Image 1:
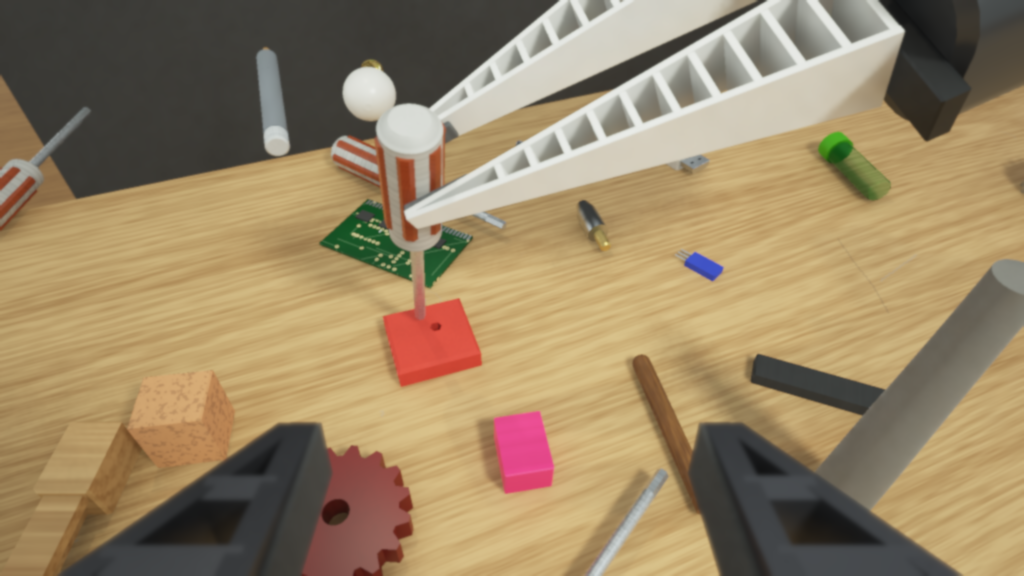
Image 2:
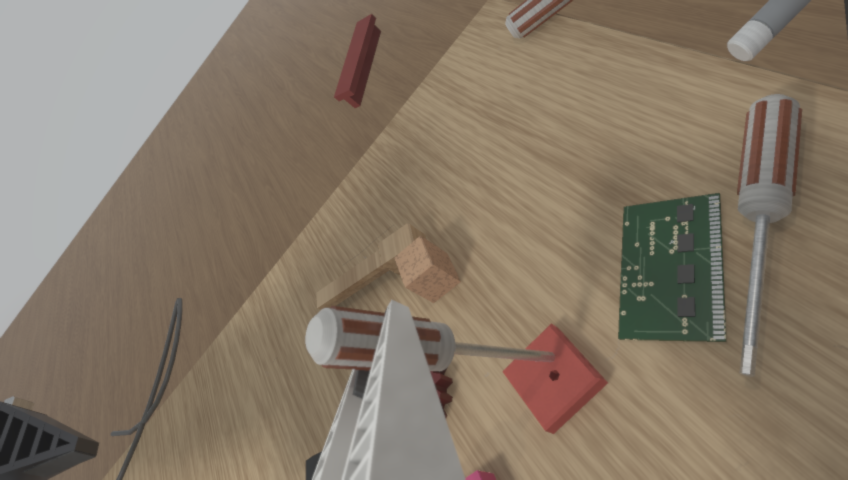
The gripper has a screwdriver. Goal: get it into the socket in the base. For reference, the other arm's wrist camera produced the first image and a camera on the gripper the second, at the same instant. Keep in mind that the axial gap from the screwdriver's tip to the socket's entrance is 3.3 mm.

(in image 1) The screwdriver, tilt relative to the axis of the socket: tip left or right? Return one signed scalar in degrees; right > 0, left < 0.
-2

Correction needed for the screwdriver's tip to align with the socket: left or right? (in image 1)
right

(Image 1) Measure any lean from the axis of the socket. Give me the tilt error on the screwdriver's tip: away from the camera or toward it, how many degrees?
Away from the camera, 16°

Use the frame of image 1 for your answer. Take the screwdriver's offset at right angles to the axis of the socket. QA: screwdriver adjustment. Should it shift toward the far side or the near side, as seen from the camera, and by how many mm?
Near side, 4.0 mm

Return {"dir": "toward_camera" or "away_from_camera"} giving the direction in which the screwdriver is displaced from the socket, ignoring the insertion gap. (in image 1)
{"dir": "away_from_camera"}
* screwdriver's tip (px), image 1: [420, 315]
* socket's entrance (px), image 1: [435, 326]
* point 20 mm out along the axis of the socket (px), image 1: [432, 292]
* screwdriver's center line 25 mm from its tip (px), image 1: [418, 286]
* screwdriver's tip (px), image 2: [551, 357]
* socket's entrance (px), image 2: [554, 375]
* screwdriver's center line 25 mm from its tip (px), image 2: [512, 353]
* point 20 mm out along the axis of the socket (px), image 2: [532, 363]
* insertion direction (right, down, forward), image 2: [0.62, 0.42, 0.66]
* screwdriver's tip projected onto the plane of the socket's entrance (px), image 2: [555, 359]
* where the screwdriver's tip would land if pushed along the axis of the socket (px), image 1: [421, 321]
